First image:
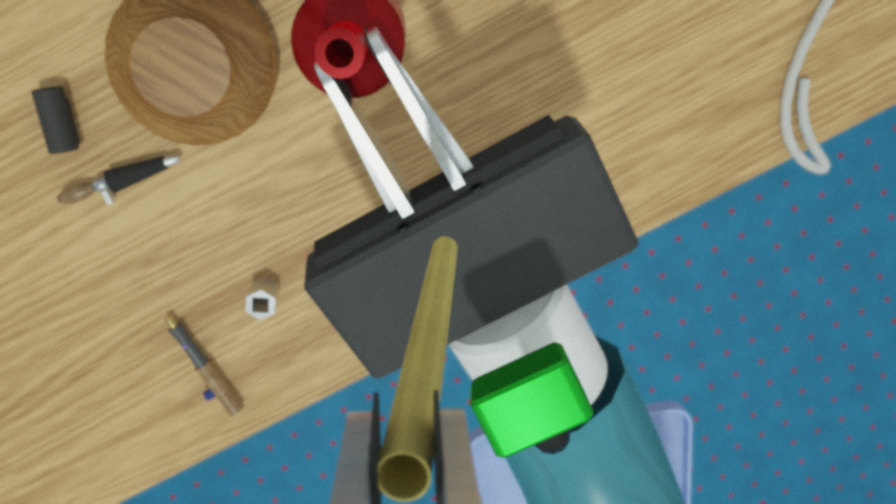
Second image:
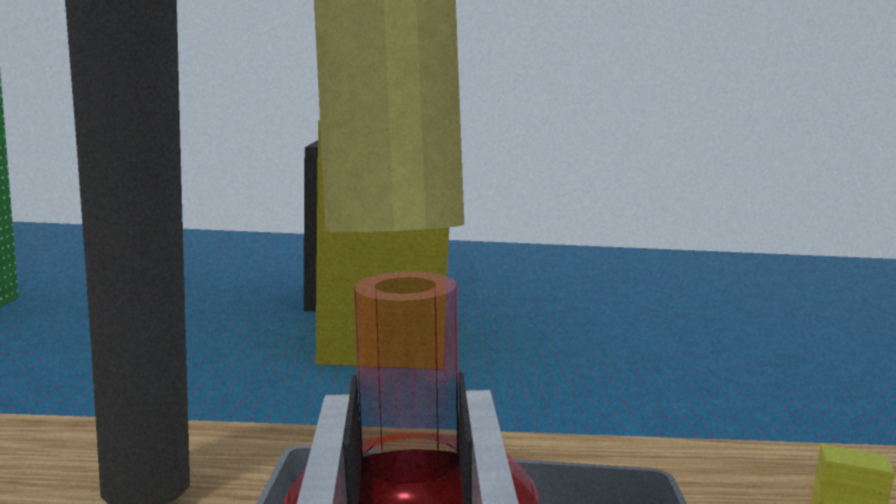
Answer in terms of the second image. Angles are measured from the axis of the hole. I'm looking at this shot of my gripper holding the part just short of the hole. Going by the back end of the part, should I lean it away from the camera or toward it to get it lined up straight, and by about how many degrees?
Toward the camera, 9°
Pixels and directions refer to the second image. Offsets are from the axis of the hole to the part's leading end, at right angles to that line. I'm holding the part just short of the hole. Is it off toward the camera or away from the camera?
It's off toward the camera.
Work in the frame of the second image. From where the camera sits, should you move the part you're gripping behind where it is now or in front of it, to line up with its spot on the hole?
Behind
